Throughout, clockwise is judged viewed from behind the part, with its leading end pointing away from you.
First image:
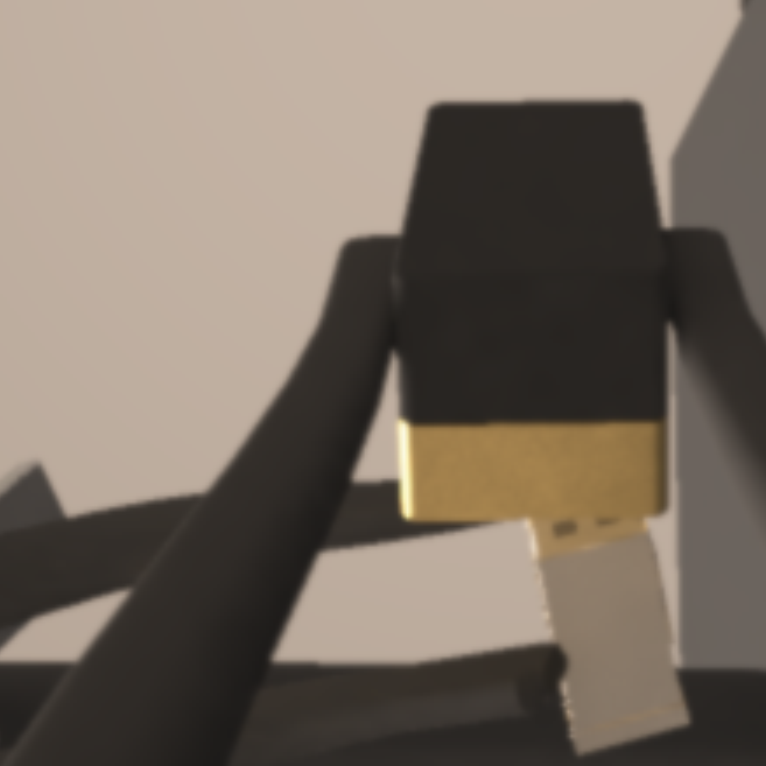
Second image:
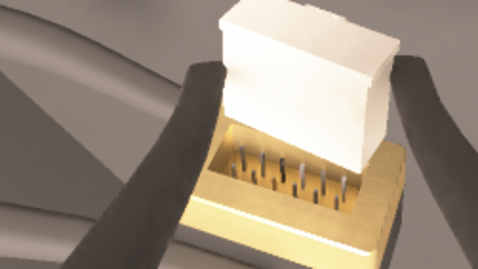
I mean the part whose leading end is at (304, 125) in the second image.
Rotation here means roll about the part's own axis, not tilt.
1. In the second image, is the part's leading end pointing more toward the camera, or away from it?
Away

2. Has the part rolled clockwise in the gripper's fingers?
Yes
